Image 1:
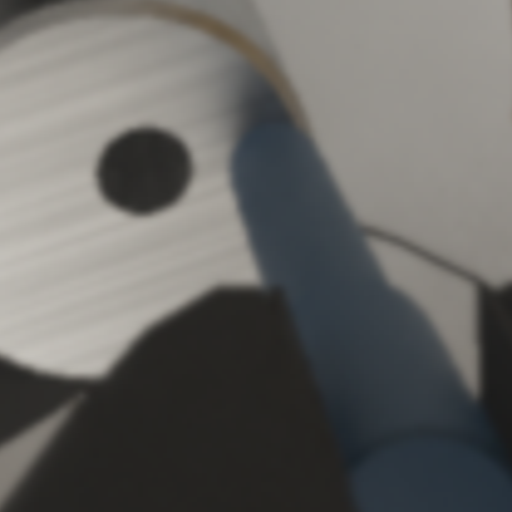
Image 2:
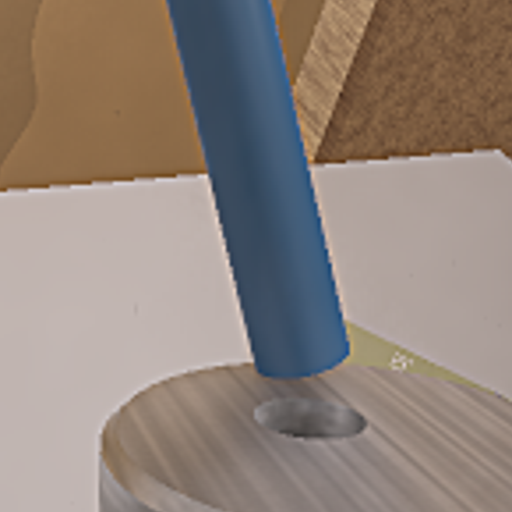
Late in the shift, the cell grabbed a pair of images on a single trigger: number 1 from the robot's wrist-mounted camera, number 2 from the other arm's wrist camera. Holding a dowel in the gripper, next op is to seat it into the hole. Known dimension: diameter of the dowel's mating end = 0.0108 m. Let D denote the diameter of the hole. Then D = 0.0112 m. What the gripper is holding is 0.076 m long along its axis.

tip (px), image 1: (276, 172)
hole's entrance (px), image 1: (144, 171)
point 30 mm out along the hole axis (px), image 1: (191, 352)
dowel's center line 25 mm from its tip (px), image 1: (310, 252)
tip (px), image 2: (302, 357)
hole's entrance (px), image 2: (309, 418)
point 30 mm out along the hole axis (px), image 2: (323, 116)
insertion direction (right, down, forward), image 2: [-0.03, 1.00, 0.09]
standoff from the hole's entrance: 1.7 mm
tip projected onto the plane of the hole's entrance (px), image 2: (301, 371)
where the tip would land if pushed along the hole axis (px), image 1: (273, 163)
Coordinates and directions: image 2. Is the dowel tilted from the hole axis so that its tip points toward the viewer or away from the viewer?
away
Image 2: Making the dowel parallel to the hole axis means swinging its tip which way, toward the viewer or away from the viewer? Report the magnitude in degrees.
7 deg toward
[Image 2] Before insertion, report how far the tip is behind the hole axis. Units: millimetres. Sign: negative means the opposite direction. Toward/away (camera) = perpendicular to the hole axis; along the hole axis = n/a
+14.4
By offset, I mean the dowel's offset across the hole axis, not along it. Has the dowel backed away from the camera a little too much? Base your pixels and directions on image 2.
Yes
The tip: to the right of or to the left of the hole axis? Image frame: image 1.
right
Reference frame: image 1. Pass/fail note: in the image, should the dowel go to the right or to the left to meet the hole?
To the left
